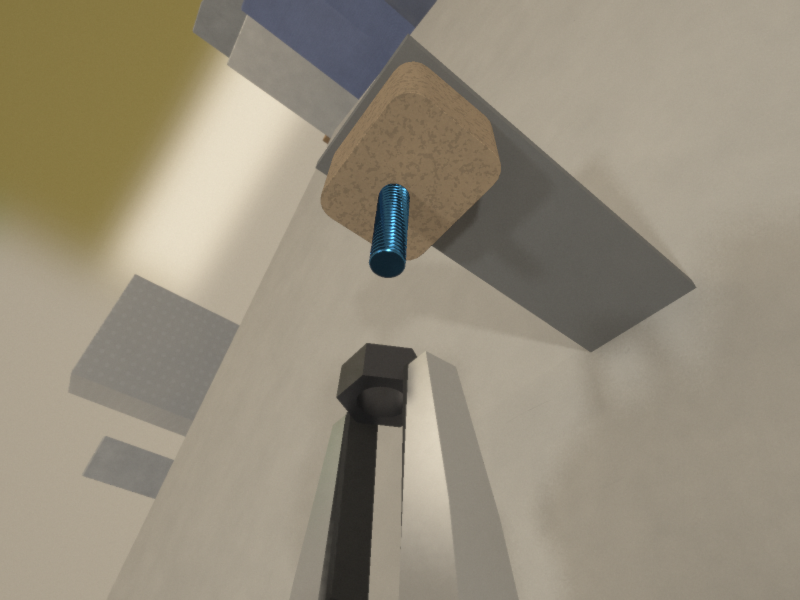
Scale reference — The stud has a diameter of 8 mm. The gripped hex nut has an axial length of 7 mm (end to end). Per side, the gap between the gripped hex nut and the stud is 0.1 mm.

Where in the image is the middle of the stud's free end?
(387, 264)
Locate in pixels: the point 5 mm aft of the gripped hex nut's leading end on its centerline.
(383, 393)
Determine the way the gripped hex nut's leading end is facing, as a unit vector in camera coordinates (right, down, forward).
[0.04, -0.67, 0.74]
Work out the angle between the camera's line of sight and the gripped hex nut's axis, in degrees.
51
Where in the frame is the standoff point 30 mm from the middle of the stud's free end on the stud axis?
(375, 378)
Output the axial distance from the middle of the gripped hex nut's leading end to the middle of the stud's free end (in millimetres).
27.2
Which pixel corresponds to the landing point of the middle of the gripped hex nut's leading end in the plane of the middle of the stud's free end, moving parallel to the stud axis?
(393, 268)
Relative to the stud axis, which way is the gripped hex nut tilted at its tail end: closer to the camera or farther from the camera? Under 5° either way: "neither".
neither
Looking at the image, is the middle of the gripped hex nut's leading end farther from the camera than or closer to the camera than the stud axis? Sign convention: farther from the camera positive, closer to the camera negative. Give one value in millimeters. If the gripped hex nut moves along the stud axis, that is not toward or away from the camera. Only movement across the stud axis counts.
0.9
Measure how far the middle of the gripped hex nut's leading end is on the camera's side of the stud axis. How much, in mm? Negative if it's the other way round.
-0.9
